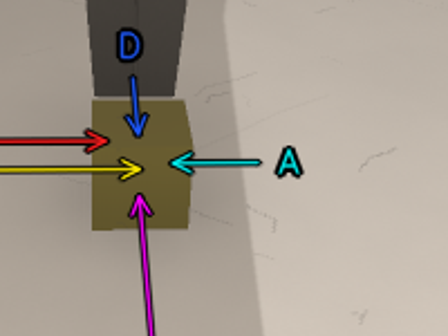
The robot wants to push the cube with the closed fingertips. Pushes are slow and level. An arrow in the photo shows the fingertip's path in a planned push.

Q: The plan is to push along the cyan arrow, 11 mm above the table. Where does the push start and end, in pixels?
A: From (258, 162) to (173, 163)

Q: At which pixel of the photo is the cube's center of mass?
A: (139, 163)

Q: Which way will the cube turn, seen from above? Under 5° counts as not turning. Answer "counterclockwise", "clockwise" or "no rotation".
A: no rotation
